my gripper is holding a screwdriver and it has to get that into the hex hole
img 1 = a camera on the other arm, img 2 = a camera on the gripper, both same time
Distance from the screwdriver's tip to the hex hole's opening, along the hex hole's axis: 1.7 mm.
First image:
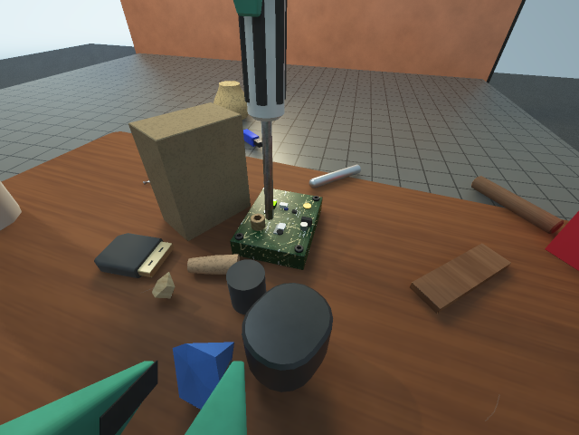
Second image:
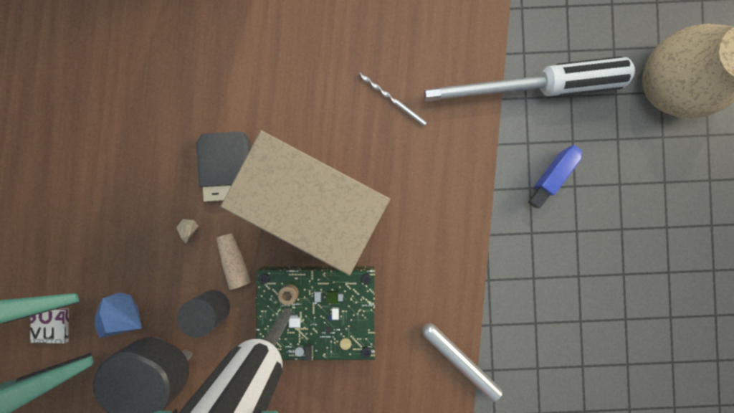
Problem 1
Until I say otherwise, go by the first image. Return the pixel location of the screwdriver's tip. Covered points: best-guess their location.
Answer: (269, 218)
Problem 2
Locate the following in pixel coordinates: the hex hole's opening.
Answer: (257, 217)
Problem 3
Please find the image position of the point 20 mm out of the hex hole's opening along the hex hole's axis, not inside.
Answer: (255, 197)
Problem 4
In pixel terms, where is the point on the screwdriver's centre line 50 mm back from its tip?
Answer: (267, 159)
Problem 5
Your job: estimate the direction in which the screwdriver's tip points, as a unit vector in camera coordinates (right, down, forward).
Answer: [-0.03, 0.79, 0.61]
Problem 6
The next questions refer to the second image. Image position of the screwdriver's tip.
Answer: (287, 312)
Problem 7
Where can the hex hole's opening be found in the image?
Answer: (287, 296)
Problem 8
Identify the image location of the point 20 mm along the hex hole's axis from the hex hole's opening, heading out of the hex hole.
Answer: (280, 304)
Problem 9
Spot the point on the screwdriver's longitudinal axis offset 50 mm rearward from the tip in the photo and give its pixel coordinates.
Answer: (271, 339)
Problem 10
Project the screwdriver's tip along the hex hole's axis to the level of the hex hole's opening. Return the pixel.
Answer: (287, 311)
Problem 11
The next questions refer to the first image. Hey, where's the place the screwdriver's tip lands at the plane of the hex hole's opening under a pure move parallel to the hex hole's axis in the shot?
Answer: (269, 219)
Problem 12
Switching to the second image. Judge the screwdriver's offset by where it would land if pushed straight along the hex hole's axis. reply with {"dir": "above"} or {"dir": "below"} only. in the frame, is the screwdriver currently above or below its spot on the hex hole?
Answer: {"dir": "below"}
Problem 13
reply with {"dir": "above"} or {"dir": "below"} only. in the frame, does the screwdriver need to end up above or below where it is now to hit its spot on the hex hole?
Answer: {"dir": "above"}
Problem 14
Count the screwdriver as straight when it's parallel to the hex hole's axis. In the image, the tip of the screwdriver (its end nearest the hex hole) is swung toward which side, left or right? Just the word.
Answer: left
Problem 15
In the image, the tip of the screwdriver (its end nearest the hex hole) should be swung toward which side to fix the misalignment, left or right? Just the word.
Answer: right
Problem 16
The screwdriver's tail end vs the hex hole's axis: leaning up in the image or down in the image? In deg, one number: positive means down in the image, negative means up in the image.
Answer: 0
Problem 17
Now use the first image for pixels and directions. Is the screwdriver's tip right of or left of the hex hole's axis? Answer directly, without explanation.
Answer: right
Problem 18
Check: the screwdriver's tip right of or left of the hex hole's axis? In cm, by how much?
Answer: right, 0.9 cm
